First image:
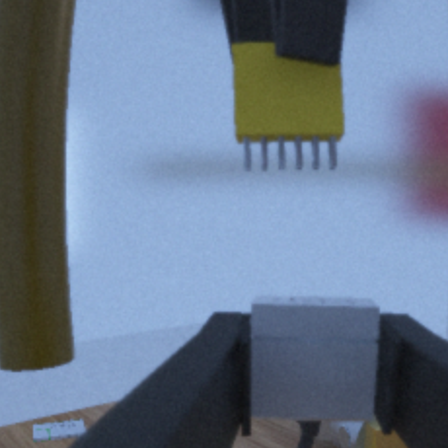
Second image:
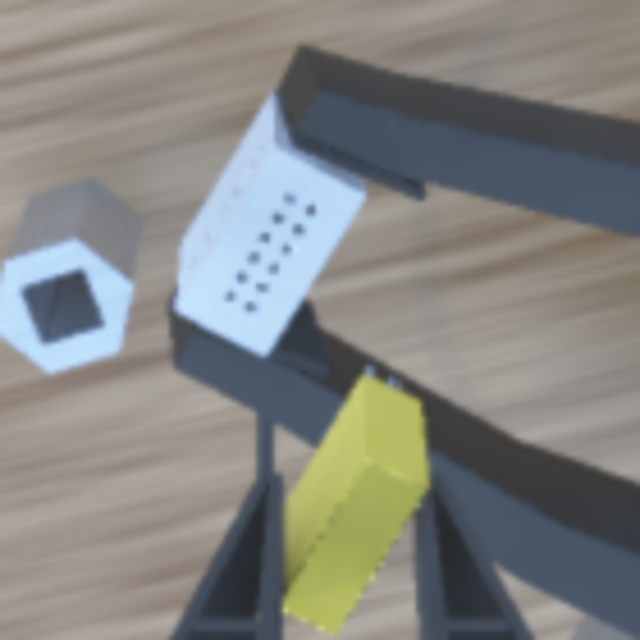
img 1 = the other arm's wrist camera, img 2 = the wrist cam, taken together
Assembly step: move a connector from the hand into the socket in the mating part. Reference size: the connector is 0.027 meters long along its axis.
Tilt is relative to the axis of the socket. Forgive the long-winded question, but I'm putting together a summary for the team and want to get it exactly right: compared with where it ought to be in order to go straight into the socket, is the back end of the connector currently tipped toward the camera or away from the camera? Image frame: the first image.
Away

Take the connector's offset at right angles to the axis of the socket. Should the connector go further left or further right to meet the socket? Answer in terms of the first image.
right

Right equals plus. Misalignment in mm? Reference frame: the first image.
-5.7 mm

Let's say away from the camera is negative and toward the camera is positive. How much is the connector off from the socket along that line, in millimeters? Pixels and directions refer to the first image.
+14.8 mm

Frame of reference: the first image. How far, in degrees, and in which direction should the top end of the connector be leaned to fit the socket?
2° to the right

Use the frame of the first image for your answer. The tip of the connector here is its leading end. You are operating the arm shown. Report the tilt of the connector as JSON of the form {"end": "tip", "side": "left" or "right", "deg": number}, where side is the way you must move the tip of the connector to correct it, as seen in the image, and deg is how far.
{"end": "tip", "side": "left", "deg": 2}
